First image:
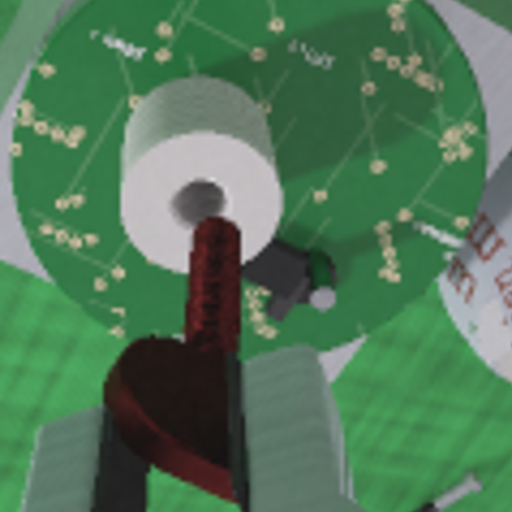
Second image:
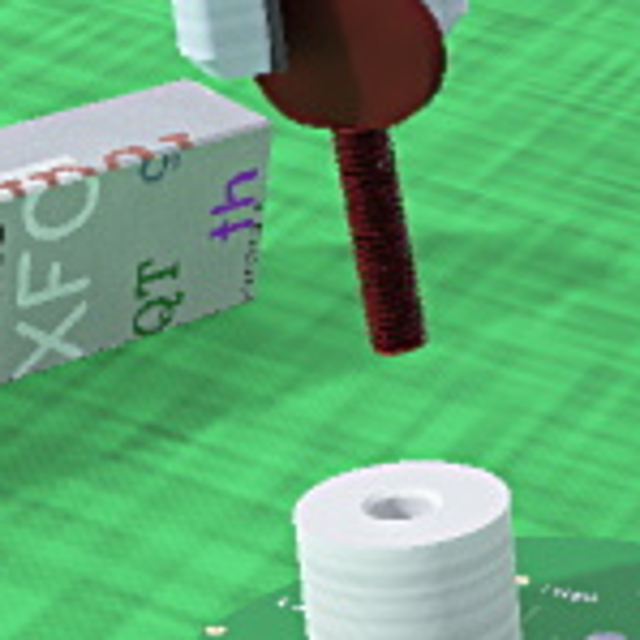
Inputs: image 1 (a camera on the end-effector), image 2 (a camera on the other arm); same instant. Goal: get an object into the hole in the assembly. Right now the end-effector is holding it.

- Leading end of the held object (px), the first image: (216, 236)
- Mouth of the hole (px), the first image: (201, 205)
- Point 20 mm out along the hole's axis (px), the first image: (208, 313)
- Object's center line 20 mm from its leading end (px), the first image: (209, 370)
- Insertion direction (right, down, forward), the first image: [-0.03, -0.44, 0.90]
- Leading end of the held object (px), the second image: (399, 344)
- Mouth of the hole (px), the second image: (401, 503)
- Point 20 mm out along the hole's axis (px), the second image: (378, 277)
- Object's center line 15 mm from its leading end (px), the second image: (368, 176)
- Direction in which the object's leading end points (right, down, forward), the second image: [0.20, 0.91, 0.37]
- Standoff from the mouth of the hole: 13 mm
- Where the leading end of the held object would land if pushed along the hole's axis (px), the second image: (413, 484)
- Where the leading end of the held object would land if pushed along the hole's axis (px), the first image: (211, 174)
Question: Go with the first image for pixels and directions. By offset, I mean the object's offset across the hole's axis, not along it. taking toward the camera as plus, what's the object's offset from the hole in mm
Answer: +4 mm
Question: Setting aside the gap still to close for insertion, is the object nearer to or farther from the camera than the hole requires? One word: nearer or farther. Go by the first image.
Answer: nearer
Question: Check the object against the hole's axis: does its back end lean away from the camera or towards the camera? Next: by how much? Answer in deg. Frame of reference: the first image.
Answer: 1° away
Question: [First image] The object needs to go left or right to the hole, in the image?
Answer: Left
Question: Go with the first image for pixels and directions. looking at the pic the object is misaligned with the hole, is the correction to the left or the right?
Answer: to the left
